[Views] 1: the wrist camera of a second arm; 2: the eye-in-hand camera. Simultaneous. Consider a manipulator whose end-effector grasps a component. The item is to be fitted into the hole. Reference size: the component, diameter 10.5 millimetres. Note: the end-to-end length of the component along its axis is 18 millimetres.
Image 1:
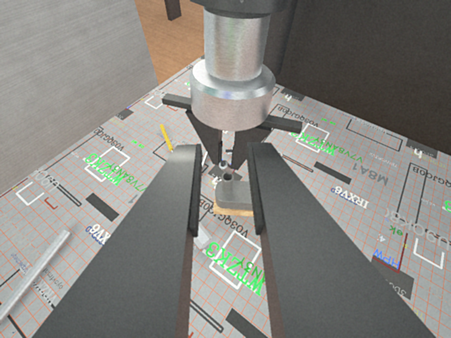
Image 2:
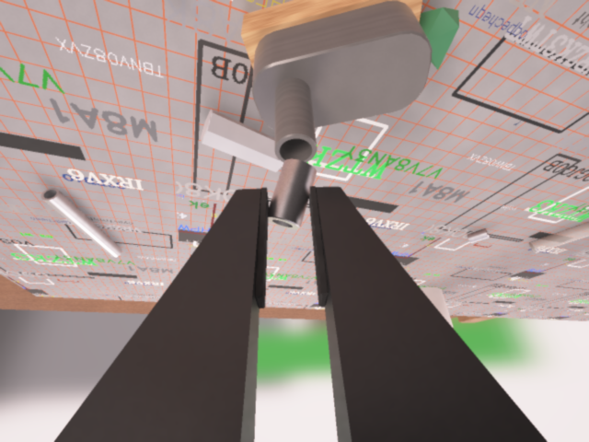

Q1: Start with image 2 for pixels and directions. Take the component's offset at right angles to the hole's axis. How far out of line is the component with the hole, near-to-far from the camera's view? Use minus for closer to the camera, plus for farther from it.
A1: -3.0 mm
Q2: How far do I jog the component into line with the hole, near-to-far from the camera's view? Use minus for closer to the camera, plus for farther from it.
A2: +3.0 mm
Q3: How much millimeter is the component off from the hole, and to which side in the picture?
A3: 1.0 mm to the right
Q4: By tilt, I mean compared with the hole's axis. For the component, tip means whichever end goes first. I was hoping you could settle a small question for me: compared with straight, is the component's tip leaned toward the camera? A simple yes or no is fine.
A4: Yes
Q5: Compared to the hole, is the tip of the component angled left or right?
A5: Right.
